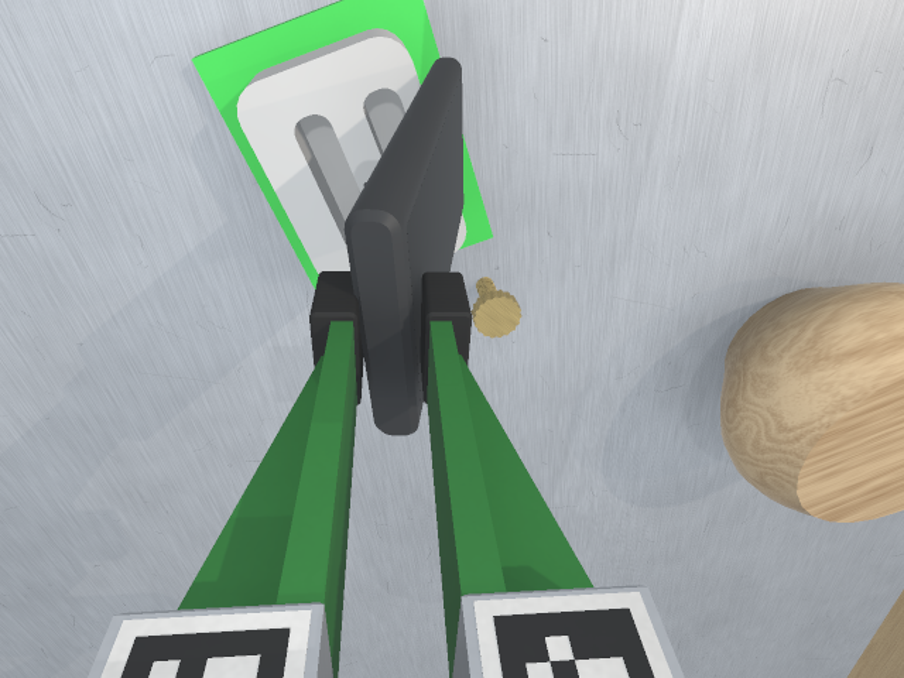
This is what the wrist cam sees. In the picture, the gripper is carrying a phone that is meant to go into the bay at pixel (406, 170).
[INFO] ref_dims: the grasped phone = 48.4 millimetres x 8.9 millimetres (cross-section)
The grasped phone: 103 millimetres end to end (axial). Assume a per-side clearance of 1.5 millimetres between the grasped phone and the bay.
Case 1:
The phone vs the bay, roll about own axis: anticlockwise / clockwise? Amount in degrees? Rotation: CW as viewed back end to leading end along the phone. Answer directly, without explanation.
16.1° clockwise
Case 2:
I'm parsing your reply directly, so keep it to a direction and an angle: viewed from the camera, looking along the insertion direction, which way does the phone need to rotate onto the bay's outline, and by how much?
counterclockwise 16.1°
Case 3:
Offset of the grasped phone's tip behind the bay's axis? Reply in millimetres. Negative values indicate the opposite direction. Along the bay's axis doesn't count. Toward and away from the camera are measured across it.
-4.4
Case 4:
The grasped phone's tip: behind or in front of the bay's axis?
in front
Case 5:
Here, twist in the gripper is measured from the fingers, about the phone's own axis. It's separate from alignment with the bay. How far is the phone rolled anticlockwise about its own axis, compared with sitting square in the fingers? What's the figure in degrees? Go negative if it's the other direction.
+4.9
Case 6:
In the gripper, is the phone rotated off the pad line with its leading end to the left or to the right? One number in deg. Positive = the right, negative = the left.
+10.9
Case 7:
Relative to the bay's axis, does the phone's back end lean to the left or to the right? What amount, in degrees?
14.7° left
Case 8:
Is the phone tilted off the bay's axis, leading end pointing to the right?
yes
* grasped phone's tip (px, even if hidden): (449, 140)
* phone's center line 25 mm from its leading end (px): (439, 170)
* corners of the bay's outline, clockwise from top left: (358, 97), (395, 83), (447, 233), (415, 244)
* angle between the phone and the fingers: 11.7°
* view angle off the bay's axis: 18.1°
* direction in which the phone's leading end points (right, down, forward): [0.10, -0.61, 0.78]
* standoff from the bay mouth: 2.0 mm
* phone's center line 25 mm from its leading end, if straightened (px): (461, 165)
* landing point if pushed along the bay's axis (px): (448, 138)
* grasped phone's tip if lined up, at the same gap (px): (406, 172)
